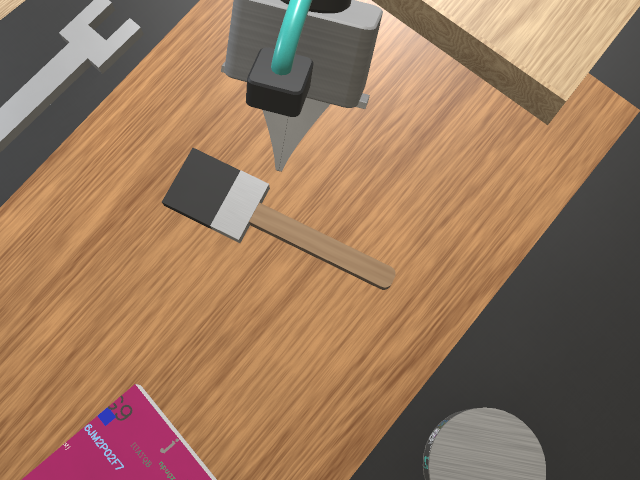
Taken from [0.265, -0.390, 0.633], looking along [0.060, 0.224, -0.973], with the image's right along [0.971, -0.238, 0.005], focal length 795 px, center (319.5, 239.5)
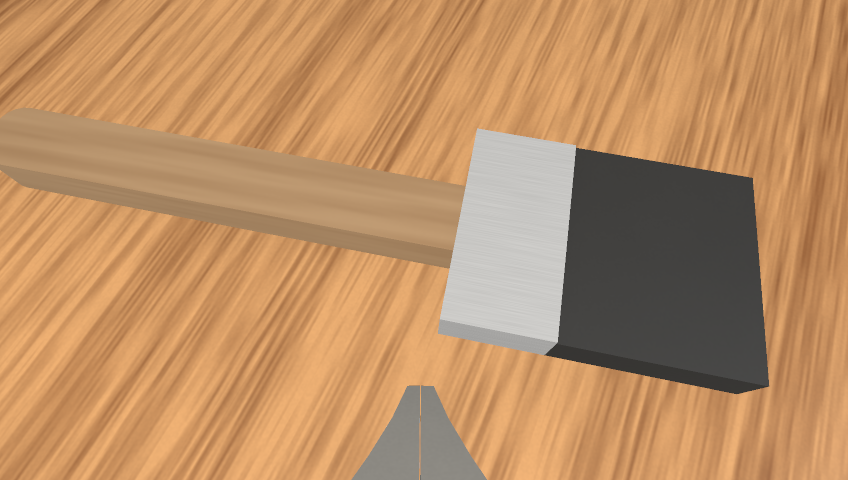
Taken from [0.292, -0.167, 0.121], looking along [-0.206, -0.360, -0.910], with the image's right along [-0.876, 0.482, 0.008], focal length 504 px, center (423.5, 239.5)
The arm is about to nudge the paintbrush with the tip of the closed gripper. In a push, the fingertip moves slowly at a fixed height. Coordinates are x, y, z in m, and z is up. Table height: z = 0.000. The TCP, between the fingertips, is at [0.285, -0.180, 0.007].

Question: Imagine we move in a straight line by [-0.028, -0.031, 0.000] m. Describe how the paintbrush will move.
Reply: It slides, and turns counterclockwise by about 10° (seen from above).

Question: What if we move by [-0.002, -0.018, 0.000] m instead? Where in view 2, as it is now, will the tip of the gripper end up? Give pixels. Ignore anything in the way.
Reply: [391, 319]

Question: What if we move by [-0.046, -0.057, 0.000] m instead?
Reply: [467, 126]
